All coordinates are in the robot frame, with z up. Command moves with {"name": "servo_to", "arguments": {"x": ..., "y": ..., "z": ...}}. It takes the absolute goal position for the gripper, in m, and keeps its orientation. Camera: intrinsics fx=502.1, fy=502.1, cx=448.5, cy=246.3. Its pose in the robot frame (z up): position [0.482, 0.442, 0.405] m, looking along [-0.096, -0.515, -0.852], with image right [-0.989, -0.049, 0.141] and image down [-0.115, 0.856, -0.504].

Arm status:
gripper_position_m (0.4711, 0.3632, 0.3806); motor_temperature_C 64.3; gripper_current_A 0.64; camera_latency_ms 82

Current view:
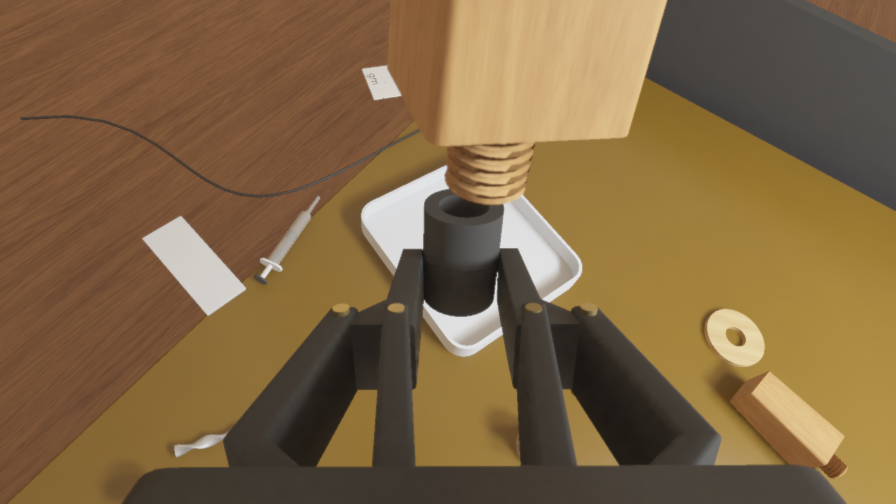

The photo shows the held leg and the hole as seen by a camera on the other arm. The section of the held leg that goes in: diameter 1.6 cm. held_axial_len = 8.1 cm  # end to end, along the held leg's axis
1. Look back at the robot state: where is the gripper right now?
(0.4711, 0.3632, 0.3806)

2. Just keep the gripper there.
{"name": "servo_to", "arguments": {"x": 0.4711, "y": 0.3632, "z": 0.3806}}

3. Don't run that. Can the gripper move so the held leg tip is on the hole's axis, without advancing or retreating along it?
{"name": "servo_to", "arguments": {"x": 0.4696, "y": 0.3039, "z": 0.3505}}
